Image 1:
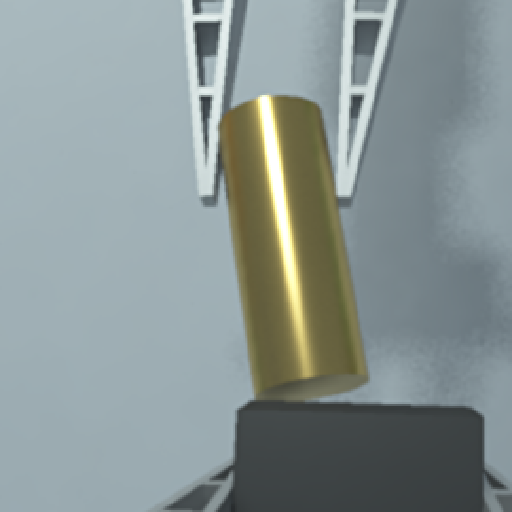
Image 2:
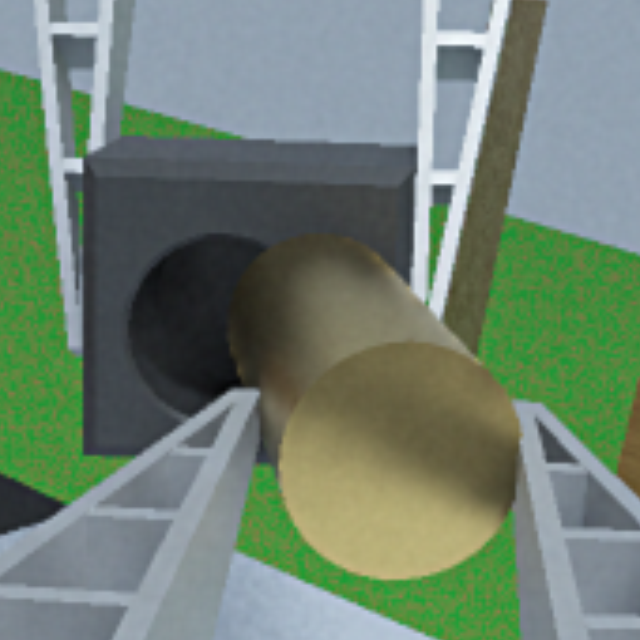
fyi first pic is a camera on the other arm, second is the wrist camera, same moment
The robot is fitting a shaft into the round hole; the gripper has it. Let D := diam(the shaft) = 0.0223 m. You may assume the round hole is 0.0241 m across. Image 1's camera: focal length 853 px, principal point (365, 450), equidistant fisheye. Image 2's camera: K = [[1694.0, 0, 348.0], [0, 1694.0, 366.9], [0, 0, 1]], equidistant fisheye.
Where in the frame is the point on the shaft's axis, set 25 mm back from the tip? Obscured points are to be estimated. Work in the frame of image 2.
(348, 373)

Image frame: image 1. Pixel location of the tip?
(312, 389)

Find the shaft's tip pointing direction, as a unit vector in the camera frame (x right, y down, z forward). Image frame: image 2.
[-0.15, -0.24, 0.96]

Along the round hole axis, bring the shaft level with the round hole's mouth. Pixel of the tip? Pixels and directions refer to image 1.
(310, 414)

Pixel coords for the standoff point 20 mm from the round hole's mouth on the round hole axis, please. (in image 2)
(199, 370)

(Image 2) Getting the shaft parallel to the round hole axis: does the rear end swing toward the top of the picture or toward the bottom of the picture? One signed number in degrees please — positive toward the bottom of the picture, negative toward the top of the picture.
-1

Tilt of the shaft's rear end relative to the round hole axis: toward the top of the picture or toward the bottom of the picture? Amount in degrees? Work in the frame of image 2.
1 deg down

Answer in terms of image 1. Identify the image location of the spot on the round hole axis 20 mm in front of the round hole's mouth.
(379, 318)

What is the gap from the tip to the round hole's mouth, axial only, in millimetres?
5.0

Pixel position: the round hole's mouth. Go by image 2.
(221, 333)

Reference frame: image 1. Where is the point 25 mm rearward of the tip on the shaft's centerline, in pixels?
(292, 266)

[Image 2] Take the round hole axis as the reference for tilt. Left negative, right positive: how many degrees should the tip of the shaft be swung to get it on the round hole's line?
11°

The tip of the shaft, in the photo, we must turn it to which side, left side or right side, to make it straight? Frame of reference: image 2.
right

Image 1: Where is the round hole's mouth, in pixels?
(376, 418)

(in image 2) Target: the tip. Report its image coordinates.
(318, 323)

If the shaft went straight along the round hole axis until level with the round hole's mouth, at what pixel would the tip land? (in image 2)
(320, 315)

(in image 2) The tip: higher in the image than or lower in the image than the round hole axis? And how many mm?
2.5 mm higher

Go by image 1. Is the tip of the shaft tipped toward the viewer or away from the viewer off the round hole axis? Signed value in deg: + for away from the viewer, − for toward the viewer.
-1

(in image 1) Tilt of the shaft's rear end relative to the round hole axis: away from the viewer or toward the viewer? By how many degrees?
1 deg away
